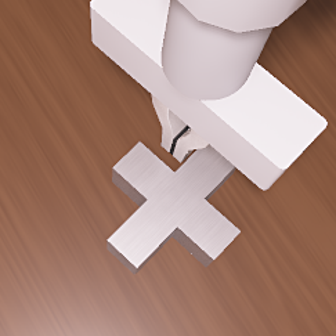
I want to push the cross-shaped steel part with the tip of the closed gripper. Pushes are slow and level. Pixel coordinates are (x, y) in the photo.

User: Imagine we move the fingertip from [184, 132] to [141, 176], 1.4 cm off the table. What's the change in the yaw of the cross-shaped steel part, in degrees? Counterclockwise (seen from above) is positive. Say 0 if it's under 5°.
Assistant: 22
